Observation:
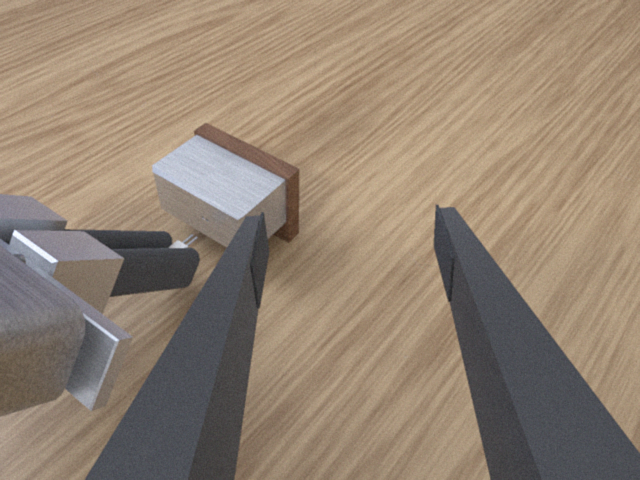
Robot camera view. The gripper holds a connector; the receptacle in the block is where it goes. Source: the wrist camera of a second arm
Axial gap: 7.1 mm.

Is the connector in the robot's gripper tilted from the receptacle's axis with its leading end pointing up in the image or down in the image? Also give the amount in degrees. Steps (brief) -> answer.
Leading end at (194, 236)
10 mm back along its center line: (179, 249)
If it were straight, that would be at (179, 249)
The difference has a component of 0.0 px up in the image
At about 2.27 px/mm, that's 0.0 / 2.27 = 0.0 mm
Its rear end leans asin(0.0 / 10) = 0° that way
Final answer: 0°
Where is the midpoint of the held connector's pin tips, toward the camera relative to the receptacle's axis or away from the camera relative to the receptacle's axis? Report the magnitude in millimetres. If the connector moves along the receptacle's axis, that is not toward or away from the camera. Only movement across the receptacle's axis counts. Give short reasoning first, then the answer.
Leading end at (194, 236), receptacle at (205, 218)
Gap along the axis ≈ 7.1 mm
Pushed straight in, it lands at (205, 227)
Its miss has a component of 5.1 px away from the camera
Scale that way ≈ 1.01 px/mm
Offset = 5.1 / 1.01 = 5.0 mm
Final answer: Away, 5.0 mm
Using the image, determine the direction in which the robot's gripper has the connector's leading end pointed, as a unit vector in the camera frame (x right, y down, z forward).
[0.57, -0.58, 0.58]
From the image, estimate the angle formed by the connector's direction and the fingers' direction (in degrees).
40°
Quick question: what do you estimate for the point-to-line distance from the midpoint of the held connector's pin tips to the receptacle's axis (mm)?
6.0 mm
